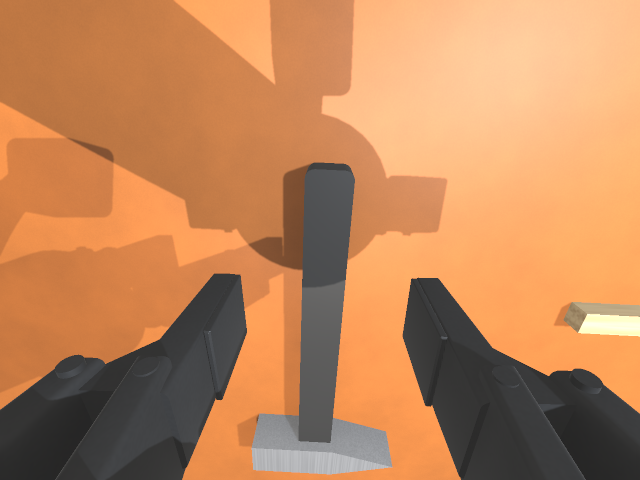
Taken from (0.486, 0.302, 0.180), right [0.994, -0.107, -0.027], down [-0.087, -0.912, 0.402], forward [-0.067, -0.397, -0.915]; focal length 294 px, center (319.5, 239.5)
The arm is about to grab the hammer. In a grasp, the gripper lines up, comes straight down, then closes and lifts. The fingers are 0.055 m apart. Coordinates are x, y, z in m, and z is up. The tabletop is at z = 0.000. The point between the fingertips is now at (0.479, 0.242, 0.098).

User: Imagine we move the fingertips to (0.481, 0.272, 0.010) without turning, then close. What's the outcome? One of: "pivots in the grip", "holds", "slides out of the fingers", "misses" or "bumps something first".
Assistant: pivots in the grip

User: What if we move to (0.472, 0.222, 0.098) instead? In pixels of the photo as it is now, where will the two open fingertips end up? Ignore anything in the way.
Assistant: (237, 349) and (386, 353)

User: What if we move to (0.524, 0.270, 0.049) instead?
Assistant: (358, 179) and (483, 180)

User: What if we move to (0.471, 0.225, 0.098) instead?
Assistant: (234, 344) and (384, 348)

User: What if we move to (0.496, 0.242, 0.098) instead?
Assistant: (293, 300) and (457, 304)

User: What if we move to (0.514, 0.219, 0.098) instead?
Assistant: (350, 348) and (503, 352)

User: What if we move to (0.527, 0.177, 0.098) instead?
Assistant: (388, 424) and (522, 428)

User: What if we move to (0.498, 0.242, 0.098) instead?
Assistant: (299, 300) and (464, 304)

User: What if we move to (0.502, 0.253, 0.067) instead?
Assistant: (313, 234) and (446, 236)
